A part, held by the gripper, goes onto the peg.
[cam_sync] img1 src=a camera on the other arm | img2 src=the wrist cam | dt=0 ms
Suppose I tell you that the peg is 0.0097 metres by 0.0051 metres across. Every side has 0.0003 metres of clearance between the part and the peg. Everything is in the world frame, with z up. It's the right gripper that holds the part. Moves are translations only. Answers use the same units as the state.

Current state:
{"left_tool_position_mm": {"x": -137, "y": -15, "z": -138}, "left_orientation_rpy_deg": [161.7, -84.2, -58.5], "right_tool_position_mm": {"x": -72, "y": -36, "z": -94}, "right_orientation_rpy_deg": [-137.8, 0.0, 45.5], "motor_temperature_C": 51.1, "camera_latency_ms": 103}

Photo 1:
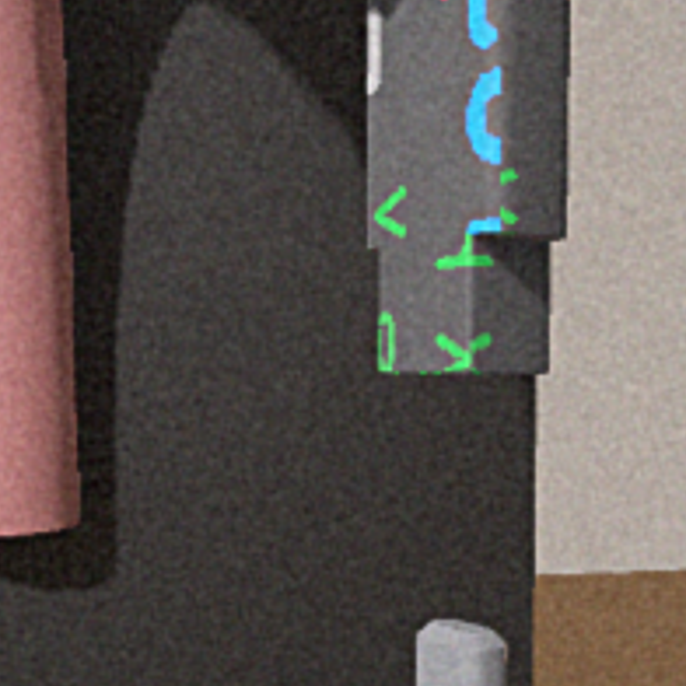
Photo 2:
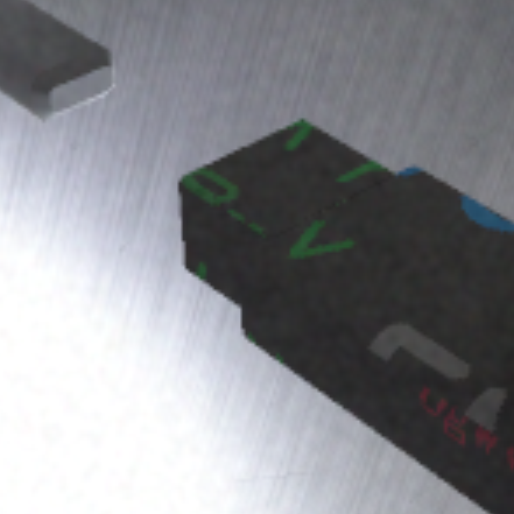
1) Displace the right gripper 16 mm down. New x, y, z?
{"x": -72, "y": -36, "z": -110}
